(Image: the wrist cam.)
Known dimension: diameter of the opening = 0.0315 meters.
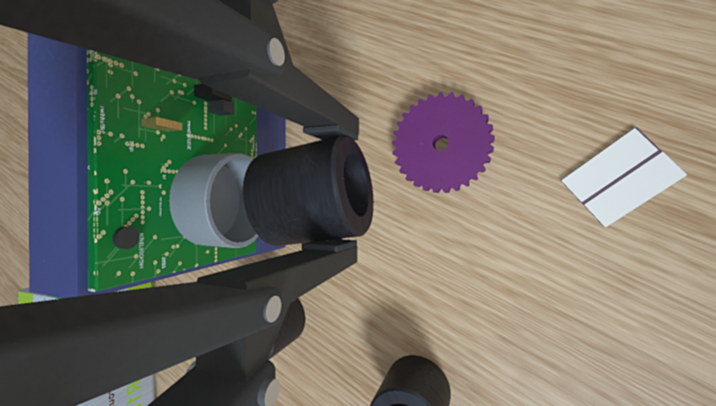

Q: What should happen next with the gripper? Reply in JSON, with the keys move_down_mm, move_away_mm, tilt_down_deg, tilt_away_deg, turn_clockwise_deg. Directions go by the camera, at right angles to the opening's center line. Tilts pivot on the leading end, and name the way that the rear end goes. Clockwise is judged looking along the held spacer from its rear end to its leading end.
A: {"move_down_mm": 0.5, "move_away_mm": 6.7, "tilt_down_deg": 9, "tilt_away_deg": 0, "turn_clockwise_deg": 0}
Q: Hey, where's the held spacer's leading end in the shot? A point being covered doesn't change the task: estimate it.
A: x=275, y=199
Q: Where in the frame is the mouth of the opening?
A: x=242, y=200
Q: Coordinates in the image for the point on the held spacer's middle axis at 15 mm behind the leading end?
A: x=314, y=192
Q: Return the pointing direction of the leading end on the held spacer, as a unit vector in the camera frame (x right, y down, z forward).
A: [-0.92, 0.15, 0.36]
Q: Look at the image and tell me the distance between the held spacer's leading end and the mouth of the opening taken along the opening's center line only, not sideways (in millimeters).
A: 19.4 mm
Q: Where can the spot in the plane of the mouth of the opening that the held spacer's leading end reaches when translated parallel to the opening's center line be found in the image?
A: x=229, y=199
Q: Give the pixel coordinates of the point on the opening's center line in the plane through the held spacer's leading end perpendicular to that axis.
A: x=286, y=201
